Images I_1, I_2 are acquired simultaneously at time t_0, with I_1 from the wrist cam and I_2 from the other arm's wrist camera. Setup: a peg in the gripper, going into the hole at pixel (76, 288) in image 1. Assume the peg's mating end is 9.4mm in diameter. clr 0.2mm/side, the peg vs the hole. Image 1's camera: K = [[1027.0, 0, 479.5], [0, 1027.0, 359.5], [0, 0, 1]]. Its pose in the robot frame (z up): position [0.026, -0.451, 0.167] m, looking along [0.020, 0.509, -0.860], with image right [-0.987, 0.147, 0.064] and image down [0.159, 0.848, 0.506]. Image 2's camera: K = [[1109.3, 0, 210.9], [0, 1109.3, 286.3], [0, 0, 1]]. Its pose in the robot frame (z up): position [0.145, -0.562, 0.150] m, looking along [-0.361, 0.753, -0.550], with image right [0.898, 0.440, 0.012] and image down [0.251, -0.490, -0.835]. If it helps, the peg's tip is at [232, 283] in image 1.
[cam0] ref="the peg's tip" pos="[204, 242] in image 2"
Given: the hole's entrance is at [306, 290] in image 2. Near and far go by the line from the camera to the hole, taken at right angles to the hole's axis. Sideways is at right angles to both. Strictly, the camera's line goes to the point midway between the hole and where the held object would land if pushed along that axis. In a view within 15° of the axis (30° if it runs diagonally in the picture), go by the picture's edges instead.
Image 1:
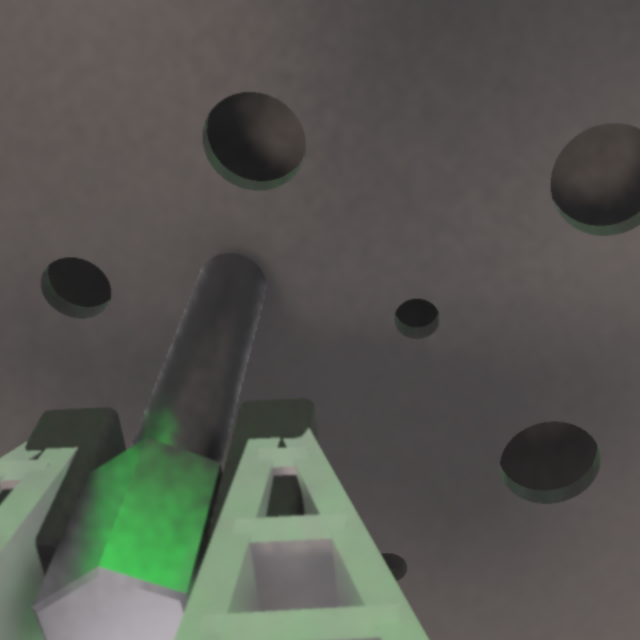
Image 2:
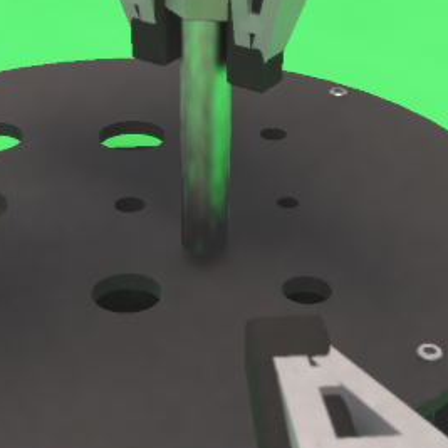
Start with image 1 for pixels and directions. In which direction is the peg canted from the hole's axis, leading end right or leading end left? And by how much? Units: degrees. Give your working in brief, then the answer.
Leading end at [232, 283]
50 mm back along its center line: [159, 508]
If it were straight, that would be at [159, 508]
The difference has a component of 0.0 px left
At about 10.39 px/mm, that's 0.0 / 10.39 = 0.0 mm
Its tail end leans asin(0.0 / 50) = 0° that way
Answer: 0 degrees
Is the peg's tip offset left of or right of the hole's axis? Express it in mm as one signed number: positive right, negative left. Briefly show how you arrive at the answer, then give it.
Leading end at [232, 283], hole at [76, 288]
Gap along the axis ≈ 3.6 mm
Pushed straight in, it lands at [236, 272]
Its miss has a component of 138.0 px right
Scale that way ≈ 7.33 px/mm
Offset = 138.0 / 7.33 = 18.8 mm
Answer: 18.8
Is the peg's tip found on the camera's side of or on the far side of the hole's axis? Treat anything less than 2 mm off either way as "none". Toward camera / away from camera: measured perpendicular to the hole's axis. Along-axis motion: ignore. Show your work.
Image 1: leading end at [232, 283], hole at [76, 288]
Image 2: leading end at [204, 242], hole at [306, 290]
Let g be the gap along the axis, d the offset away from image 1's camera, and s the offset to the right in image 1
s ≈ 18.8 mm
In image 1 it looks -11.1 mm out along the axis: 0.52 g + 0.85 d - 0.1 s = -11.1
In image 2 it looks 8.1 mm out along the axis: 0.84 g + 0.29 d + 0.47 s = 8.1
Solving: g = 3.6 mm, d = -13.1 mm
Answer: camera's side
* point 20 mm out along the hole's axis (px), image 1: [32, 358]
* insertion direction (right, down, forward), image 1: [-0.06, -0.51, 0.86]
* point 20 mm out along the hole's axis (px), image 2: [313, 199]
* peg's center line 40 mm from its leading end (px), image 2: [206, 52]
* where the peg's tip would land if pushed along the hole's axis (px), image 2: [204, 257]
